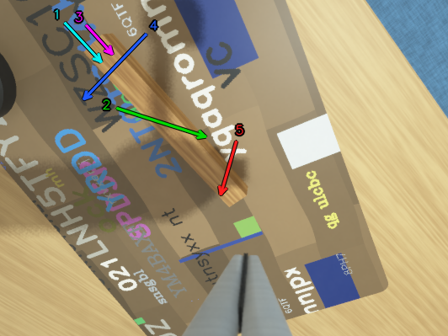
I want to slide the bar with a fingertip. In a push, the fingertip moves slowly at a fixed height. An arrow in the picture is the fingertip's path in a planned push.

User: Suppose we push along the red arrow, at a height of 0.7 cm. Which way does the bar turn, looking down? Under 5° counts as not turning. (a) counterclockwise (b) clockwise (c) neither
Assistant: b

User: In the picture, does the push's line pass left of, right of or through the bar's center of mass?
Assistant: Right of it

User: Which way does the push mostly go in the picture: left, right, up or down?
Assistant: down

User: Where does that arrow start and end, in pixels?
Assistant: From [236, 141] to [220, 194]
